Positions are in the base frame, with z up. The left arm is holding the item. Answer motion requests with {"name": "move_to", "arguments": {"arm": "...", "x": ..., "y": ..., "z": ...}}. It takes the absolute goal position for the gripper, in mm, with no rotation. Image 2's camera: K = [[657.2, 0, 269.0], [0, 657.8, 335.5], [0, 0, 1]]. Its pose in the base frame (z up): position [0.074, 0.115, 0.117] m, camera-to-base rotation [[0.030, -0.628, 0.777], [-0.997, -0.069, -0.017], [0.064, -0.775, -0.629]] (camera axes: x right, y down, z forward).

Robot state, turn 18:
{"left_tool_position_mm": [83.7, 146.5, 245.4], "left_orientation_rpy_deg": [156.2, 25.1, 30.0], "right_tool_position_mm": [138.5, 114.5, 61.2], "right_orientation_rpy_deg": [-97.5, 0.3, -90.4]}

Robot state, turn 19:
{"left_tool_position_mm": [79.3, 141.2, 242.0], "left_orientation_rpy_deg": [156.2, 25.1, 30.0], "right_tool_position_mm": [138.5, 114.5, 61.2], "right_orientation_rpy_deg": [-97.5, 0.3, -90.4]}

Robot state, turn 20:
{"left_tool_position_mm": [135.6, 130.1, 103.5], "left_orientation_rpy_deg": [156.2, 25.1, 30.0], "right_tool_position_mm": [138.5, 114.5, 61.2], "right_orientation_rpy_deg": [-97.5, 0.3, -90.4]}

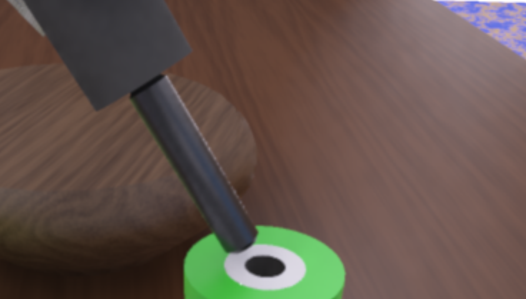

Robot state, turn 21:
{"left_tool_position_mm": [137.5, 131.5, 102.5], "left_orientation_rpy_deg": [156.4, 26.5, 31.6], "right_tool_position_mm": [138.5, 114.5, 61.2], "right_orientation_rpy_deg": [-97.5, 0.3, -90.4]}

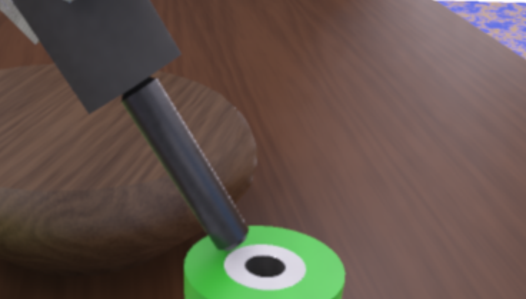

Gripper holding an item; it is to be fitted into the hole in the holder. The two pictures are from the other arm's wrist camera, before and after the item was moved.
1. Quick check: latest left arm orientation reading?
[156.4, 26.5, 31.6]
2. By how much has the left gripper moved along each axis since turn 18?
[53.8, -15.0, -142.9]
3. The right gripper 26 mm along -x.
{"name": "move_to", "arguments": {"arm": "right", "x": 112.5, "y": 114.5, "z": 61.2}}
